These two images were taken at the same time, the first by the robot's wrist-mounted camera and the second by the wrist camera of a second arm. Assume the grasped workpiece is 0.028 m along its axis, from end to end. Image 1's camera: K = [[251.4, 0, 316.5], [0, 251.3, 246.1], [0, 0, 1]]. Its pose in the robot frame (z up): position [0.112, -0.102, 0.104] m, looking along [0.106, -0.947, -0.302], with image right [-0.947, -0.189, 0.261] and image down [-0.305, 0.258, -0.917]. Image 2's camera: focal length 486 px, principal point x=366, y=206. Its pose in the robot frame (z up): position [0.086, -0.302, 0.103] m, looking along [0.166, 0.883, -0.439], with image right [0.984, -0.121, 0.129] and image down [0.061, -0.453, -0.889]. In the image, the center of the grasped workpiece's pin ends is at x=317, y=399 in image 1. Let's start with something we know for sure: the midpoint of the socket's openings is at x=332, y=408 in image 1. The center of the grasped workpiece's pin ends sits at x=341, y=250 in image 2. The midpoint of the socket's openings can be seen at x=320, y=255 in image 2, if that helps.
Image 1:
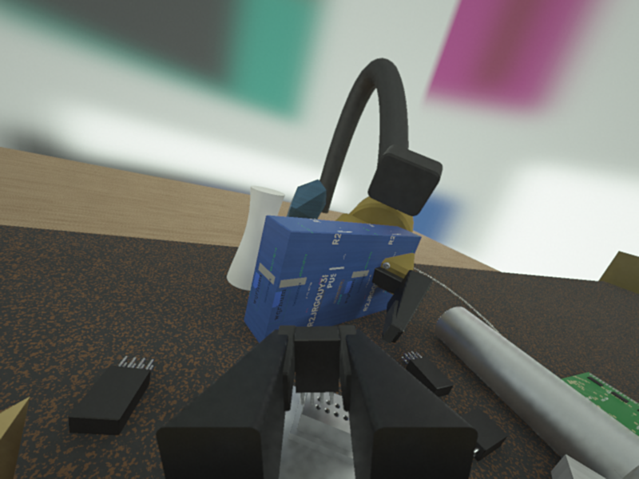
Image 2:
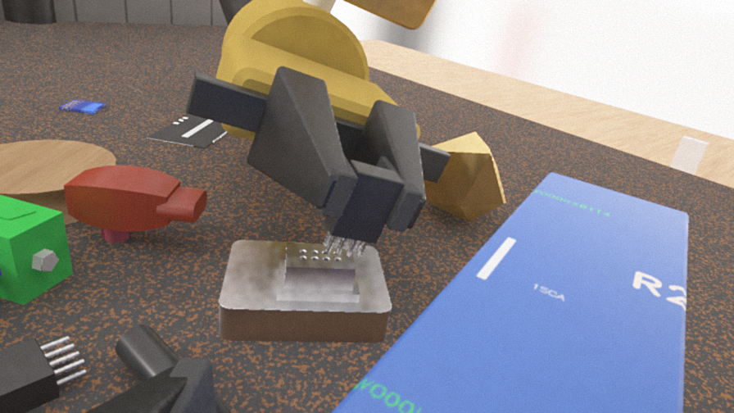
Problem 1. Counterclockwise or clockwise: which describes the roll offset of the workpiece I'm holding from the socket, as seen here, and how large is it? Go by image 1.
Counterclockwise, 12.1°.
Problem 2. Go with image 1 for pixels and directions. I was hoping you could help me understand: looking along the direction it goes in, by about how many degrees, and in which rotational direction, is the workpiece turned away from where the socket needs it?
12.1° counterclockwise
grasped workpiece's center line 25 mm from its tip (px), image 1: x=317, y=340
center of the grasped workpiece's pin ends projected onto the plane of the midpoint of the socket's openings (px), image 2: x=341, y=255
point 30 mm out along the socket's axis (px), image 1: x=357, y=343
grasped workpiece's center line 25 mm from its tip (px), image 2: x=373, y=180
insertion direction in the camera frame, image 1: [-0.26, 0.92, 0.30]
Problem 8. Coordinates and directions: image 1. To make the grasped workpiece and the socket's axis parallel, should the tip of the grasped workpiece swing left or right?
left
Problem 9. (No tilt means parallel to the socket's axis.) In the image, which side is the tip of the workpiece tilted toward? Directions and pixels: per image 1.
Right
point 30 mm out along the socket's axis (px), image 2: x=329, y=164
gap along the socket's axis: 2 mm
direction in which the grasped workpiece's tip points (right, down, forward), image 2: [-0.39, 0.84, 0.38]
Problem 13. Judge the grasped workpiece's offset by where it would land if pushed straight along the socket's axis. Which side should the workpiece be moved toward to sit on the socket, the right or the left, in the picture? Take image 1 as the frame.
right
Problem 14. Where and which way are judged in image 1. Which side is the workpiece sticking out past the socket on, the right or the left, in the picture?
left
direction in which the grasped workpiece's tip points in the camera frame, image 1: [0.00, 0.97, 0.26]
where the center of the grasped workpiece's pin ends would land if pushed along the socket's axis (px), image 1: x=315, y=402
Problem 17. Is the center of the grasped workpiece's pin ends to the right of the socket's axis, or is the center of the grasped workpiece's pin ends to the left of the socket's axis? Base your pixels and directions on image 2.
right
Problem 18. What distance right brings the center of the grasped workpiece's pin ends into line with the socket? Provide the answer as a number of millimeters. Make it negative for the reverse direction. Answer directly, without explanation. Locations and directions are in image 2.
-6
